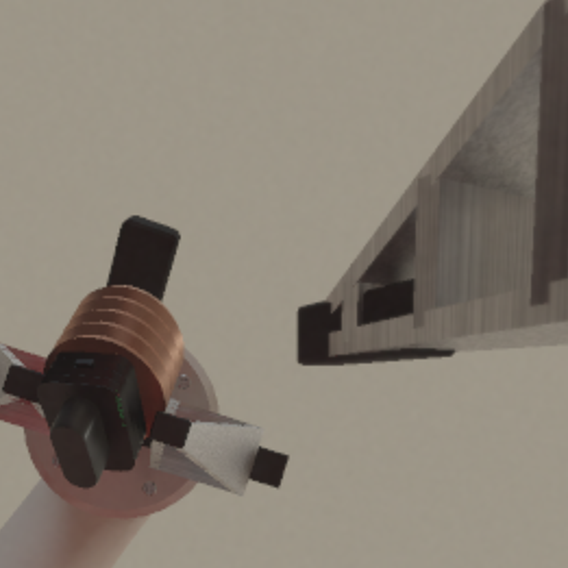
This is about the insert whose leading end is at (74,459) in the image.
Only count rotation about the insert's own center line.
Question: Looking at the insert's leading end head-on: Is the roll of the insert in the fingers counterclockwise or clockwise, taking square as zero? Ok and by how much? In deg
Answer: counterclockwise, 19 degrees
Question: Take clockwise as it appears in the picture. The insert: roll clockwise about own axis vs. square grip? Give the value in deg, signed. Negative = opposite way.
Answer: -19
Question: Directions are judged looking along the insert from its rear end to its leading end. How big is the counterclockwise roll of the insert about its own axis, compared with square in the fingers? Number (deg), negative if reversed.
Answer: -19
